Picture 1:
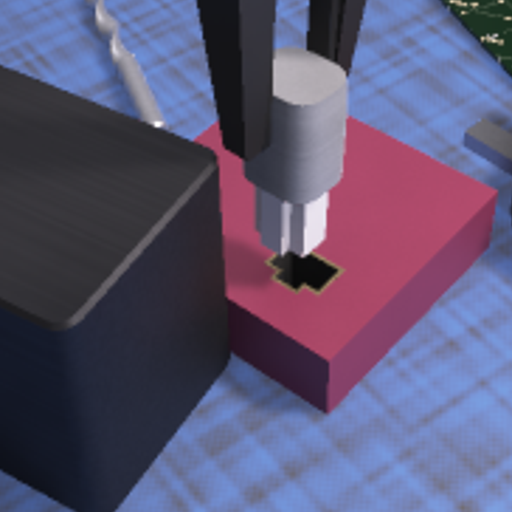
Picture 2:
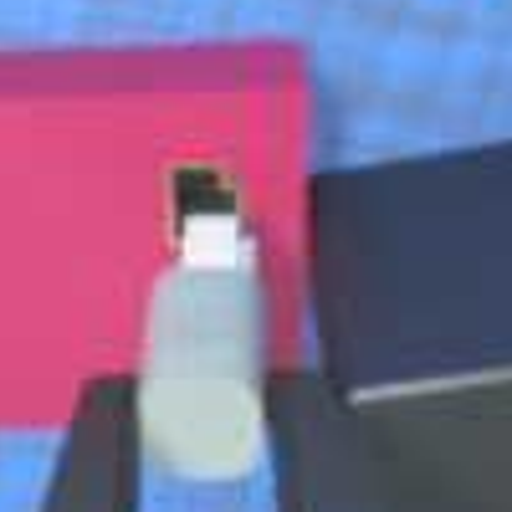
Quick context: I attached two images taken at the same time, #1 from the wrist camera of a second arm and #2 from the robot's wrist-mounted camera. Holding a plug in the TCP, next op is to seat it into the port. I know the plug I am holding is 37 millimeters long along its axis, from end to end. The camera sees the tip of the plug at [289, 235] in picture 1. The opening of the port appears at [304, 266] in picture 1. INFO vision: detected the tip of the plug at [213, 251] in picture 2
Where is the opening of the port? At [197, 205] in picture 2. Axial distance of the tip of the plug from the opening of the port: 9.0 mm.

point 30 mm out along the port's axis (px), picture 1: [304, 150]
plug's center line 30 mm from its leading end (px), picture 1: [295, 106]
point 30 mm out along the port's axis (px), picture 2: [201, 331]
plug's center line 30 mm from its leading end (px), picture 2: [202, 391]
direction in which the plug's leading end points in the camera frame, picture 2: [0.09, -0.56, 0.83]
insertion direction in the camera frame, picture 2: [0.03, -0.55, 0.83]
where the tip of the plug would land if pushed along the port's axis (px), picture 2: [211, 217]
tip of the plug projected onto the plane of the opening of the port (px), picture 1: [289, 267]

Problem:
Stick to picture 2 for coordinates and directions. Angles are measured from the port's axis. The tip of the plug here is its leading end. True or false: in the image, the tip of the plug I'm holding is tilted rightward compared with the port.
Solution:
True

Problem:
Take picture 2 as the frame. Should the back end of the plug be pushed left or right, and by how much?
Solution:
Right, 4°

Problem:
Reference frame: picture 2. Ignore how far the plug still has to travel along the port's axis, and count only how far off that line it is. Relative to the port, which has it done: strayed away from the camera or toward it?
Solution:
away

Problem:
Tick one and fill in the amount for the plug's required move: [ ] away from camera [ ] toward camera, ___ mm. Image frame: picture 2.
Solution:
Toward camera, 2 mm
